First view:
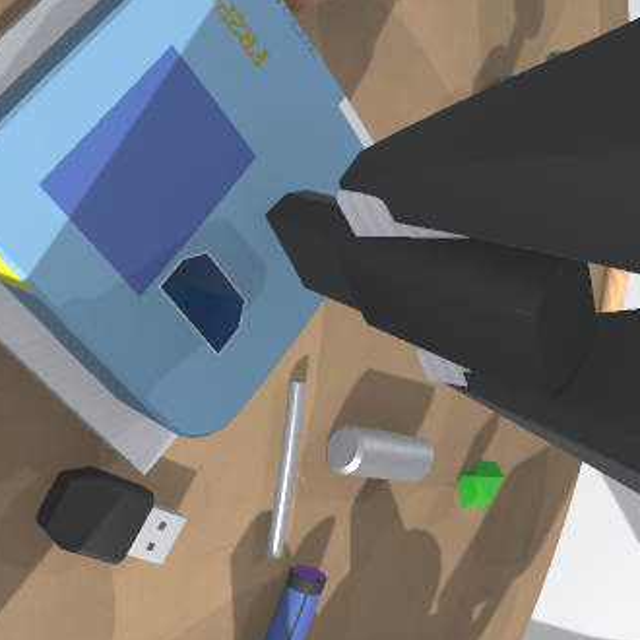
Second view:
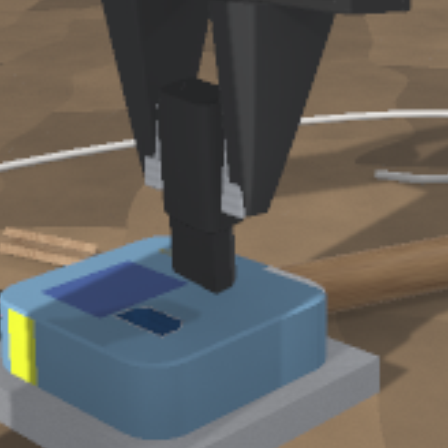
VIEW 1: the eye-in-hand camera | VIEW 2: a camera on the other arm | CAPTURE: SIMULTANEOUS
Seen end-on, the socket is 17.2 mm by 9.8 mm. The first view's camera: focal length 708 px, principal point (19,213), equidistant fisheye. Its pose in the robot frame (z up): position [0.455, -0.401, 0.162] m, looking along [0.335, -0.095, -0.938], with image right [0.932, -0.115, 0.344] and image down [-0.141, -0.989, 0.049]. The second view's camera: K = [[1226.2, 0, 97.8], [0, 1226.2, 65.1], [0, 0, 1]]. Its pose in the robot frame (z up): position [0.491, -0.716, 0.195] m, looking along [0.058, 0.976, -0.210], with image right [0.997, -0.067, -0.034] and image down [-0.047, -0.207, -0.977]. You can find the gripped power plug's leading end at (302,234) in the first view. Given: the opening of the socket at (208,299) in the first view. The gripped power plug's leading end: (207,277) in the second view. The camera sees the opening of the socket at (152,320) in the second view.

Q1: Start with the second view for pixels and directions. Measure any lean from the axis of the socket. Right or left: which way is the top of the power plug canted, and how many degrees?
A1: Left, 2 degrees

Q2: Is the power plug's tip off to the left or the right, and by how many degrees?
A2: The right, 2°

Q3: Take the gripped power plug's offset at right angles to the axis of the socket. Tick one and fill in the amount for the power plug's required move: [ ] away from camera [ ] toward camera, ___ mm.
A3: Toward camera, 10.9 mm

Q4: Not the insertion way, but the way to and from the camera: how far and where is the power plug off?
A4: 10.9 mm too far from the camera

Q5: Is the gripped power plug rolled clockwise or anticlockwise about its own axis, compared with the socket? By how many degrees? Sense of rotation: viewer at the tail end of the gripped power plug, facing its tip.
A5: 4 deg clockwise

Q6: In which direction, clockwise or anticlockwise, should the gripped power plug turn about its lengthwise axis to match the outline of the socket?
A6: anticlockwise

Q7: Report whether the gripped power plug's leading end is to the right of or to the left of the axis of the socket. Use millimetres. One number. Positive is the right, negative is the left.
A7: 14.3

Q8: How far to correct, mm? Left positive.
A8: 14.3 mm

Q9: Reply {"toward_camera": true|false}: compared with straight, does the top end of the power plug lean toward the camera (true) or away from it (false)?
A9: {"toward_camera": true}
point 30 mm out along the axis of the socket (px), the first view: (337,333)
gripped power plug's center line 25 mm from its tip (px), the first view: (412,270)
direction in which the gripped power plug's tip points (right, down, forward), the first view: [-0.31, -0.18, 0.93]
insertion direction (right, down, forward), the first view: [-0.34, -0.05, 0.94]
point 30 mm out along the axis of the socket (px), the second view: (149,206)
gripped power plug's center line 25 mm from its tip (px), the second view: (202,189)
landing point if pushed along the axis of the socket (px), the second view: (207,302)
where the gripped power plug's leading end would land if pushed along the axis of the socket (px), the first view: (275,231)
